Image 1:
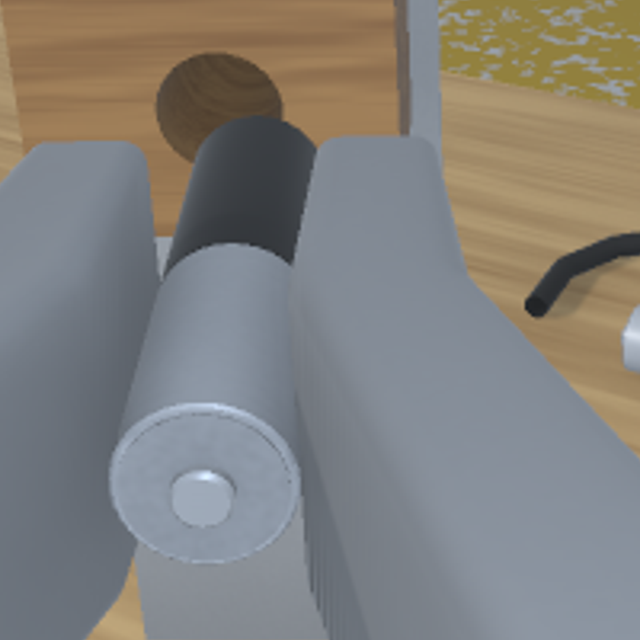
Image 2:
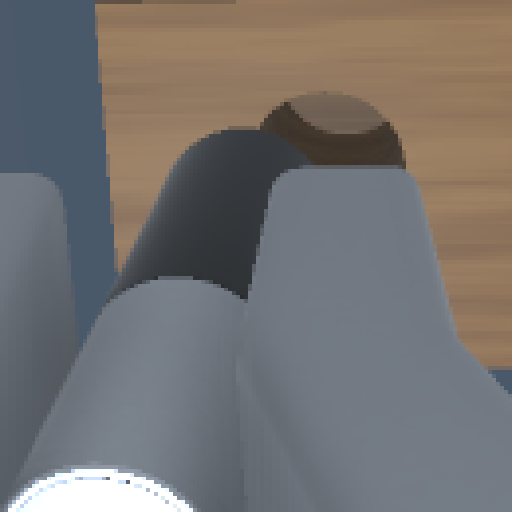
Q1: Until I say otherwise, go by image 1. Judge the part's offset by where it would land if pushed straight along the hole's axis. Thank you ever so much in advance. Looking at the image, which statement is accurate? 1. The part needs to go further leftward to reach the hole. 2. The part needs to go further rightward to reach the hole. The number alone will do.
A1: 1
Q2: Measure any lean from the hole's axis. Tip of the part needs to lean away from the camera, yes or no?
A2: No
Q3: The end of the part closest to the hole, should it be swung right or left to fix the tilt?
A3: It should be swung right.
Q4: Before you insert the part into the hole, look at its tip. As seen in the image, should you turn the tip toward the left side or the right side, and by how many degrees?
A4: The right side, 2 degrees
